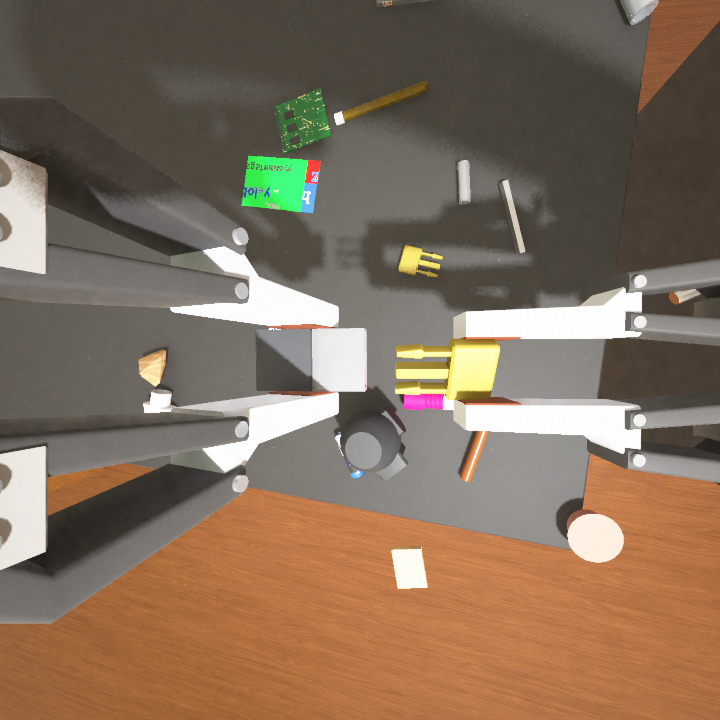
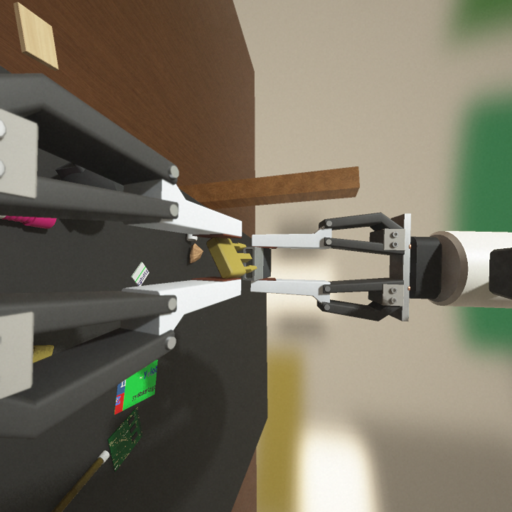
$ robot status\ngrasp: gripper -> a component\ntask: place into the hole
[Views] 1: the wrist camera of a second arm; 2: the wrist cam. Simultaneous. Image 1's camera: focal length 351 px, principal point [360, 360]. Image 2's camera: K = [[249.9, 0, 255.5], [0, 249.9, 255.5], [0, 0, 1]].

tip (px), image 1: [395, 370]
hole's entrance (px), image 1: [365, 359]
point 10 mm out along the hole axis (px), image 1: [388, 359]
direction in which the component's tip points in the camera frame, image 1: [-1.00, 0.00, 0.04]
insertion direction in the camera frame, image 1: [-0.99, 0.00, 0.13]
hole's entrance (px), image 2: [248, 263]
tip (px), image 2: [248, 258]
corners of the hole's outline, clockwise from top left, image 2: [245, 248], [252, 248], [252, 278], [244, 278]
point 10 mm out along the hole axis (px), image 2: [243, 263]
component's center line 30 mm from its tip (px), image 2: [226, 257]
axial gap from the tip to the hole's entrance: 13 mm
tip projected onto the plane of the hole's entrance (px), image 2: [254, 258]
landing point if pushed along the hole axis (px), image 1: [364, 370]

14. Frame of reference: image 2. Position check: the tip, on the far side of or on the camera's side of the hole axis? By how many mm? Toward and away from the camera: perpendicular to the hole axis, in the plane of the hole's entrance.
camera's side, 5 mm

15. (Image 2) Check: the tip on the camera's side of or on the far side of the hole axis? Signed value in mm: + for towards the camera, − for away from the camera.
5

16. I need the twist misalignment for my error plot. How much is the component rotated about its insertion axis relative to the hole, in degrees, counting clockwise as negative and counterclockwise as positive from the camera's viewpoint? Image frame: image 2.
30°

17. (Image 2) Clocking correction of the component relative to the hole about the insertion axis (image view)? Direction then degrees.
CW 30 deg

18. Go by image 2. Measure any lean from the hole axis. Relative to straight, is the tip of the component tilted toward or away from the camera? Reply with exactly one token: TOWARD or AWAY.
TOWARD

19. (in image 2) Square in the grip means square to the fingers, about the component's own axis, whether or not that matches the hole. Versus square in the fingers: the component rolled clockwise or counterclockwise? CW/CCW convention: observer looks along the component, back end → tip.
counterclockwise

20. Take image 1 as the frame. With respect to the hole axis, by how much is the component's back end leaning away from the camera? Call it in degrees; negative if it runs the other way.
5

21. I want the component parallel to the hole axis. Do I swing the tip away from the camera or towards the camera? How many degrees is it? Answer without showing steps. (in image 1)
away, 5°

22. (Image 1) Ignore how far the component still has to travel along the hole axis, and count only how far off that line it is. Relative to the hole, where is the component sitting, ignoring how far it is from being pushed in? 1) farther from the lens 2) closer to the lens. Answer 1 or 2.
2

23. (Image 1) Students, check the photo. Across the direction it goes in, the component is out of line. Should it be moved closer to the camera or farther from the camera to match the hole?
Farther

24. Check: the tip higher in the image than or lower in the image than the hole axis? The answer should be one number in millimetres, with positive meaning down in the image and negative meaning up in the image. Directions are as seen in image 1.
4

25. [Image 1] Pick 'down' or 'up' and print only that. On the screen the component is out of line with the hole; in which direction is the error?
down
